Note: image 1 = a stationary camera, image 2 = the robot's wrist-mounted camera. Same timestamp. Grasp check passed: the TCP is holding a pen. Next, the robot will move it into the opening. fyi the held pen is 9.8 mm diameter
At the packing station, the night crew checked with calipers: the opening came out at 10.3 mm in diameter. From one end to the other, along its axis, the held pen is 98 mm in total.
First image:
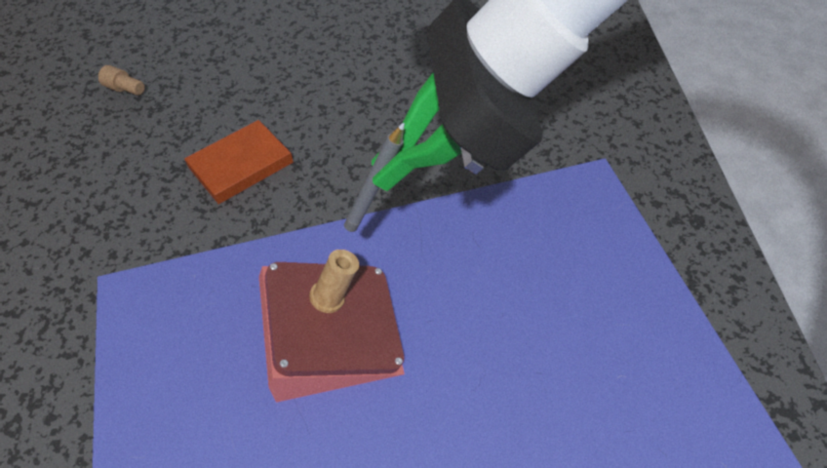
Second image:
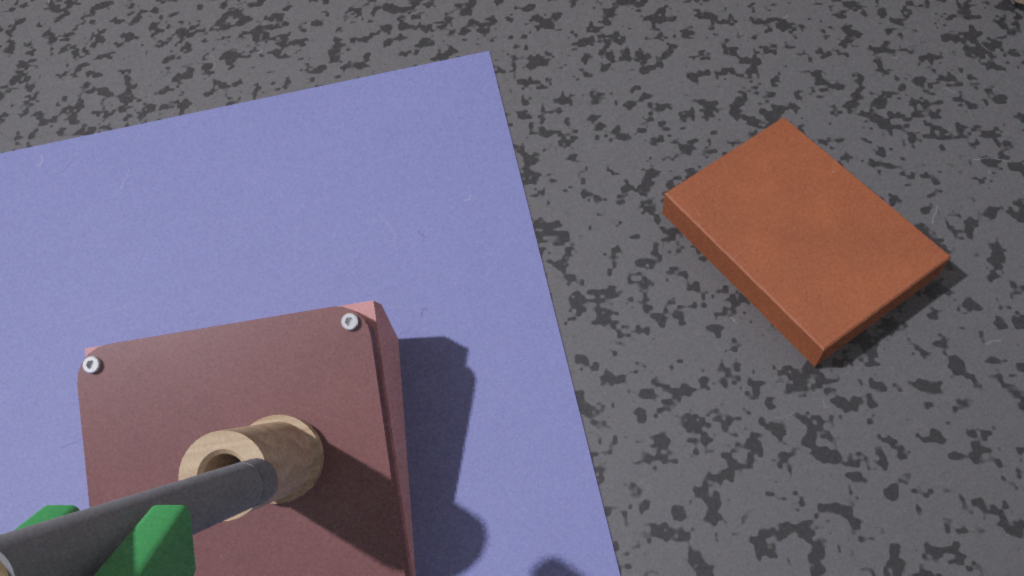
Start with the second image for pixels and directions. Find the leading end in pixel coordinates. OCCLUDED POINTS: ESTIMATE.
(257, 480)
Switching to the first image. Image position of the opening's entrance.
(343, 261)
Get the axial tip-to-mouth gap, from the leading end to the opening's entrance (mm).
19.1
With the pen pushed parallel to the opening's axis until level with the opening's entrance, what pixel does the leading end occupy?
(342, 244)
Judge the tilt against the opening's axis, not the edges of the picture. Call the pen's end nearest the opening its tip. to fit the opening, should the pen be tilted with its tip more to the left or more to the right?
right
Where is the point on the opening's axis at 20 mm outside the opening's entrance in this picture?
(352, 243)
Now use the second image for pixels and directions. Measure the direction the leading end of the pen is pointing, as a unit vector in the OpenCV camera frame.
[0.06, 0.09, 0.99]
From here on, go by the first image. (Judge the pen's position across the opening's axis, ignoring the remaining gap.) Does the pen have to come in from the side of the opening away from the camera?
Yes
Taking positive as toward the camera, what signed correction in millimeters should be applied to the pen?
+13.9 mm
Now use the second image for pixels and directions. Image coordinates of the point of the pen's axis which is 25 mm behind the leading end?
(207, 499)
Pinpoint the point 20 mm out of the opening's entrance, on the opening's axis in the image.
(186, 486)
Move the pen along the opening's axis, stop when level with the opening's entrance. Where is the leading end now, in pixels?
(284, 470)
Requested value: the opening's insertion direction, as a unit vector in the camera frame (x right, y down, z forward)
[0.03, 0.11, 0.99]
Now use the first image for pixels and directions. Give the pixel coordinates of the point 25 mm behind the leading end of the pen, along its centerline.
(362, 204)
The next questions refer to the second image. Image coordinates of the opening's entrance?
(222, 475)
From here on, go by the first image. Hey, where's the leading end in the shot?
(350, 227)
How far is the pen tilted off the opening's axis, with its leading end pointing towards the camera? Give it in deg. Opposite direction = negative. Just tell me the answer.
-1
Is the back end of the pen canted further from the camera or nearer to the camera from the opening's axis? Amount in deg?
1° nearer
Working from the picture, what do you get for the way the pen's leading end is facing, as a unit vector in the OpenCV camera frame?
[-0.38, 0.60, 0.71]
